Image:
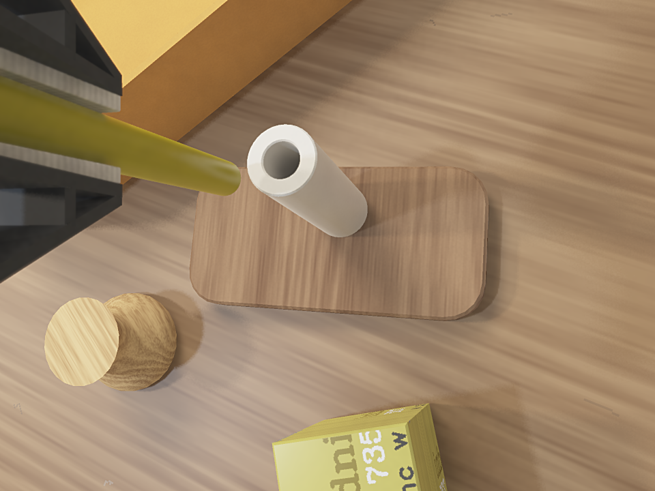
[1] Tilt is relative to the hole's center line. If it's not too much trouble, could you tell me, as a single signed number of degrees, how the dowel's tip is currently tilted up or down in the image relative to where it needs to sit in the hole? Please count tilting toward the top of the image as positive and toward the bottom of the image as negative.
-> +9°
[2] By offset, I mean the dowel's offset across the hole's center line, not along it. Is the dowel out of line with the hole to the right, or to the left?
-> left
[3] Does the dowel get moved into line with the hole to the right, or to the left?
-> right
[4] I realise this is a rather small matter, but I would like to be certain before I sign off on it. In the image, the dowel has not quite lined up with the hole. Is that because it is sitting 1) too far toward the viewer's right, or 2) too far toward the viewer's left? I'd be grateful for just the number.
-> 2
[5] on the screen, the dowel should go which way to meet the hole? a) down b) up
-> b
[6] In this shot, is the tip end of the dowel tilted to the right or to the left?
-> It's tilted to the left.
